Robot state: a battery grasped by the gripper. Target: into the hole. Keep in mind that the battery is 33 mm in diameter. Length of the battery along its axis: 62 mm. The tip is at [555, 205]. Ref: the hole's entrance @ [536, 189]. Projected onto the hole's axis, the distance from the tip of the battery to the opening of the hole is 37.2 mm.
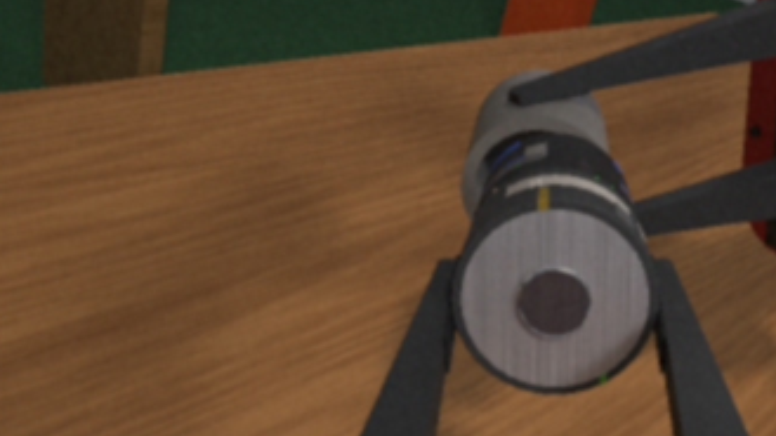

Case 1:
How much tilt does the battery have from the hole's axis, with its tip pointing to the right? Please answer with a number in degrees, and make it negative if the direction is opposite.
0

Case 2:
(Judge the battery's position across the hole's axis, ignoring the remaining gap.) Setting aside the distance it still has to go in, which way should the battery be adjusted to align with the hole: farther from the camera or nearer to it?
Farther

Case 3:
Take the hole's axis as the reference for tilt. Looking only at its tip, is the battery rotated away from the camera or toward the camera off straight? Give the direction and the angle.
Away from the camera, 9°

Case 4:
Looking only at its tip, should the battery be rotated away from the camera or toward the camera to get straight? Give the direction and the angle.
Toward the camera, 9°

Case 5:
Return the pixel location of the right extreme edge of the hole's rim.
[599, 191]

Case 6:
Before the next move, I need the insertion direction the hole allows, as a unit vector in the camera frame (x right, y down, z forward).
[-0.01, -0.38, 0.92]

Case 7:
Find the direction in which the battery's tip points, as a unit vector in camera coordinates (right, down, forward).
[-0.01, -0.23, 0.97]

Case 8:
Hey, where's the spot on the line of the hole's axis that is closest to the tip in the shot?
[533, 251]

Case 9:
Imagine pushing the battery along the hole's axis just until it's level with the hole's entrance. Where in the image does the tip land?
[555, 148]
